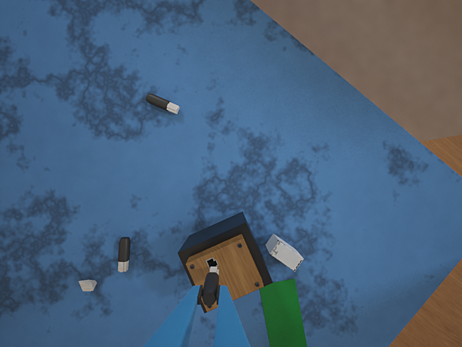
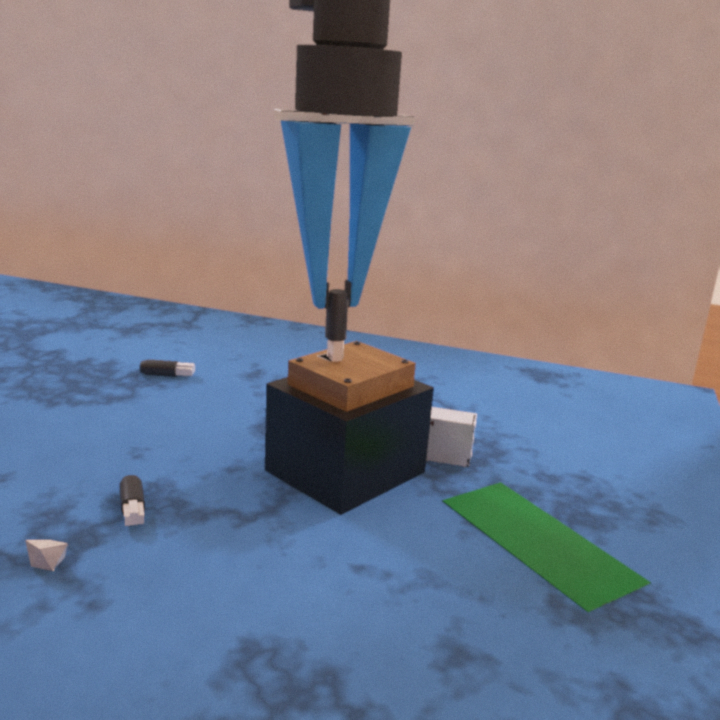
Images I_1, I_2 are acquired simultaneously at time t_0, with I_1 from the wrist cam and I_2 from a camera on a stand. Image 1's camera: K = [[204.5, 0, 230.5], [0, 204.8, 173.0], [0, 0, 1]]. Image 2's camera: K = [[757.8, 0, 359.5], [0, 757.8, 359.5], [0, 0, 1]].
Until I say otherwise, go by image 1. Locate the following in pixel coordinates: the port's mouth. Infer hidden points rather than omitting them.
[211, 264]
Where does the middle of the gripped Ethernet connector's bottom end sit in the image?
[213, 271]
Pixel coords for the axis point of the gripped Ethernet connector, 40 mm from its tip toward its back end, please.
[209, 293]
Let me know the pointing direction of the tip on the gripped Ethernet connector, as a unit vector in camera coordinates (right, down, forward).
[0.00, 0.00, 1.00]
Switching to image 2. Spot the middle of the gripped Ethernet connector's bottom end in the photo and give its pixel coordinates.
[334, 358]
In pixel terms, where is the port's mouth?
[327, 357]
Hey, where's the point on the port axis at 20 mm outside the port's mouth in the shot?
[329, 330]
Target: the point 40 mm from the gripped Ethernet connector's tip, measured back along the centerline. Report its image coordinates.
[337, 302]
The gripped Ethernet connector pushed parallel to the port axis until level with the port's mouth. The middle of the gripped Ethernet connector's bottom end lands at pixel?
[334, 360]
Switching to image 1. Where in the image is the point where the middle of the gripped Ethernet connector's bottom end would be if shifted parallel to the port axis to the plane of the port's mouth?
[213, 271]
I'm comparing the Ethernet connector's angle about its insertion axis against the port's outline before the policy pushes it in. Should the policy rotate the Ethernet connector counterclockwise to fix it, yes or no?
Yes.
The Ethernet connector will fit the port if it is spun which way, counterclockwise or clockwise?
counterclockwise
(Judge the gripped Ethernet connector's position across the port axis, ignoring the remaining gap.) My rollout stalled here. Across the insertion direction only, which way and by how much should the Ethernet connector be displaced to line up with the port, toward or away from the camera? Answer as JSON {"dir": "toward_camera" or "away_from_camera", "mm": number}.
{"dir": "toward_camera", "mm": 6.5}
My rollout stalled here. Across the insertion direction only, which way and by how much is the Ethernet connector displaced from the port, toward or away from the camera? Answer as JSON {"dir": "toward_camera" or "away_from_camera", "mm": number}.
{"dir": "away_from_camera", "mm": 6.5}
